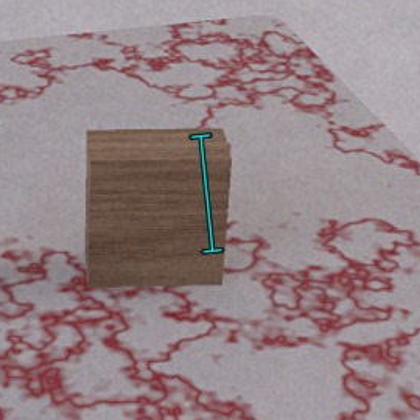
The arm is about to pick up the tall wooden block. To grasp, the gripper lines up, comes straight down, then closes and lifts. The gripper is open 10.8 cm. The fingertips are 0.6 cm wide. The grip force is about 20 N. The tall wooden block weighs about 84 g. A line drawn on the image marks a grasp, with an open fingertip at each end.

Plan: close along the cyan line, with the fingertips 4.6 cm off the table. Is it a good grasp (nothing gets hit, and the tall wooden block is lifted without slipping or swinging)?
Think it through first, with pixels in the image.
Open fingertips: (200, 136) and (212, 250)
Way in: clear.
The fingers overlap it by 2.5 cm from their tips.
Width at the pads: 3.1 cm
Once gripped, the pads press on it head-on.
Weight: about 84 g
Center of mass: (155, 208), 2.4 cm horizontally from the middle of where it's gripped
The pads can hold that.
Answer: Yes.
